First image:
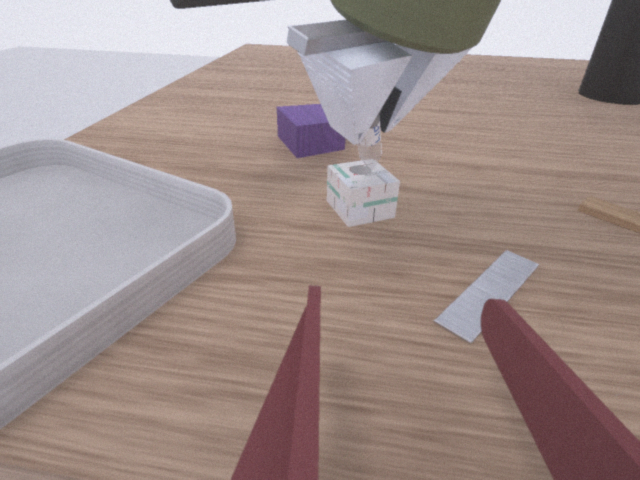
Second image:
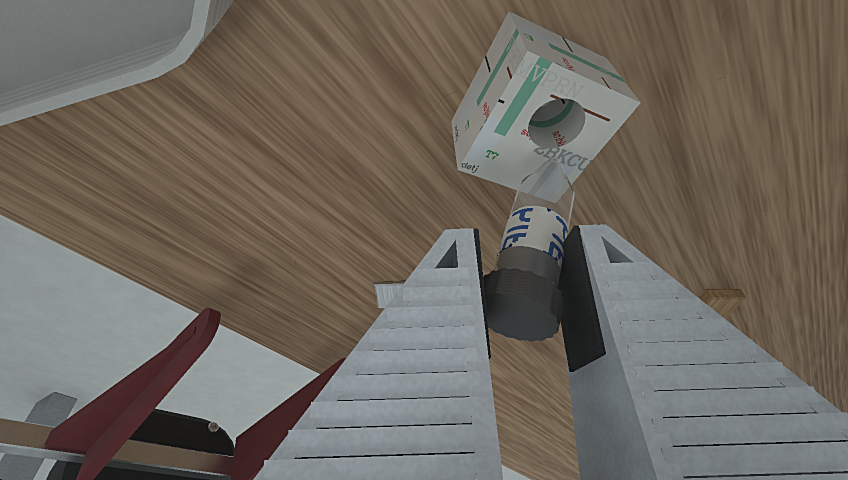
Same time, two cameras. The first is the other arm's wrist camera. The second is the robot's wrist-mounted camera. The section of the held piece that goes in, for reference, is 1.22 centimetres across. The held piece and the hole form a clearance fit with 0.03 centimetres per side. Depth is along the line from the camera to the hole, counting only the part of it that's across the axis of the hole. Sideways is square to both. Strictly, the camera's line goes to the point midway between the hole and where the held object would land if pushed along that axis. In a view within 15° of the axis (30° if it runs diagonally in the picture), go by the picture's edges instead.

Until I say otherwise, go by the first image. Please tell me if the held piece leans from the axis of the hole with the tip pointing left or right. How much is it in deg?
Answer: 8° right
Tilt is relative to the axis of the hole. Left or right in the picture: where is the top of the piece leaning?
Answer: Left
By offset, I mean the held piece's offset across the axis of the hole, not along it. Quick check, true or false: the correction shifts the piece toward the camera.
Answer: False
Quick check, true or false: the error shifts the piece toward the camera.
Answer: True
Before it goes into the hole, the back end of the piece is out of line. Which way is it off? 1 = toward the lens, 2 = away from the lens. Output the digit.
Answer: 1
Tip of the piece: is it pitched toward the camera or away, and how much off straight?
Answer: Away, 20°
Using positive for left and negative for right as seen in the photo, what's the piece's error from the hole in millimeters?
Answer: -6.3 mm
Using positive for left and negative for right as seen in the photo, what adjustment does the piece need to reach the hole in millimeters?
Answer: +6.3 mm
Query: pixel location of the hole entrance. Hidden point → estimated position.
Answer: (360, 169)
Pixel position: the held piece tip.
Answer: (371, 168)
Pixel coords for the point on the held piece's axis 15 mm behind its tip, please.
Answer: (369, 147)
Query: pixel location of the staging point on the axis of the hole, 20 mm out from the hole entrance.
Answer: (363, 135)
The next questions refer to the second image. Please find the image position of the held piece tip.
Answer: (553, 162)
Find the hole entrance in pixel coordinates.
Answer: (556, 124)
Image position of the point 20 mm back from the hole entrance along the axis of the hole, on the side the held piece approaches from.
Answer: (580, 178)
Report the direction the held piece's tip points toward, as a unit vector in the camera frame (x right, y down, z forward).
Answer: [0.33, -0.74, 0.58]
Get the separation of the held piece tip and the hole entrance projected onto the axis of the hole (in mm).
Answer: 3.5
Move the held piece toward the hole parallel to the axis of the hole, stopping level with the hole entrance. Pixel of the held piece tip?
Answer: (549, 153)
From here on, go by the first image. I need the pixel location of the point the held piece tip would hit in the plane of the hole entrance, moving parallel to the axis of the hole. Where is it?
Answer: (371, 174)
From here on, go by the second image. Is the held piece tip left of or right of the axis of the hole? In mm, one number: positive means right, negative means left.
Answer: -3.8
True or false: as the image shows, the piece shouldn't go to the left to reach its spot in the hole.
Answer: True
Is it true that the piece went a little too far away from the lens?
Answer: Yes
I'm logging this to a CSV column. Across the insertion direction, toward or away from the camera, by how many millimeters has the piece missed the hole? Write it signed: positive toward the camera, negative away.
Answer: -6.9
